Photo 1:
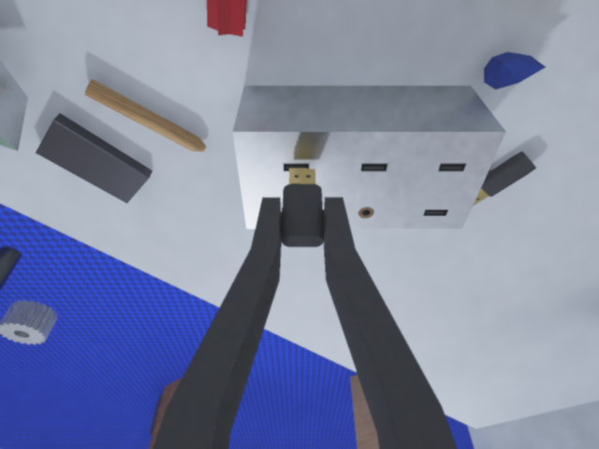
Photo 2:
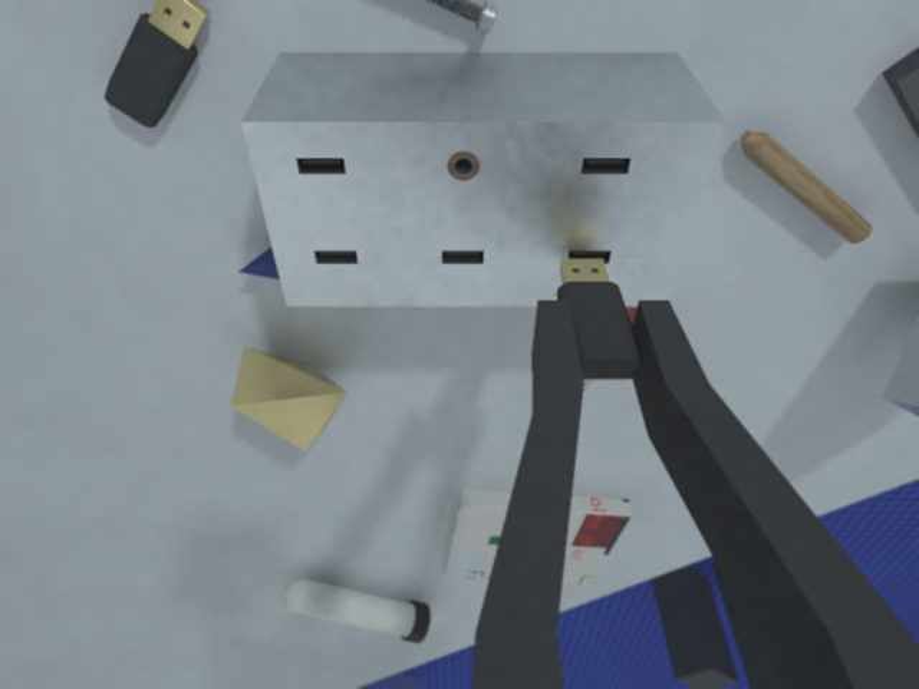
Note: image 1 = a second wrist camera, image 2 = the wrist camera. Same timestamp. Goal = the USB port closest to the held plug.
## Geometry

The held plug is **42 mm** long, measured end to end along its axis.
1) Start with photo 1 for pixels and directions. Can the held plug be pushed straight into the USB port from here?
Not yet. Tilt the held plug's back end 2° towards the camera, pivoting on its tip. Shift the held plug 3 mm left. Then push it straight in.
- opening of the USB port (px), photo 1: [296, 167]
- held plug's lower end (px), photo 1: [302, 172]
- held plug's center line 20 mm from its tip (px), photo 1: [302, 202]
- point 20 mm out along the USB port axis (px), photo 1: [295, 194]
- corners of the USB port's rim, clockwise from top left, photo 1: [282, 163], [309, 163], [309, 171], [283, 171]
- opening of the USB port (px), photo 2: [589, 257]
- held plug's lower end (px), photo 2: [581, 265]
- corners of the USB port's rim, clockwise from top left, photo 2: [569, 250], [611, 250], [609, 263], [567, 263]
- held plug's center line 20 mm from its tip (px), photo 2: [592, 309]
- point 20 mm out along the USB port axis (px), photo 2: [600, 302]
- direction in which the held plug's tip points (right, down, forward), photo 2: [0.00, -0.66, 0.75]
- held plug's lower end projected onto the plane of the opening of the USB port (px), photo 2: [579, 257]
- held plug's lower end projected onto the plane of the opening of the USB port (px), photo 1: [302, 167]
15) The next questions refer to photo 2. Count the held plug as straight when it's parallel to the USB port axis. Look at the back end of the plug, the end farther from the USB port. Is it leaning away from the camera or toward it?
Toward it
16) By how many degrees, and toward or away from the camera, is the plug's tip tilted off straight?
2 degrees, away from the camera.
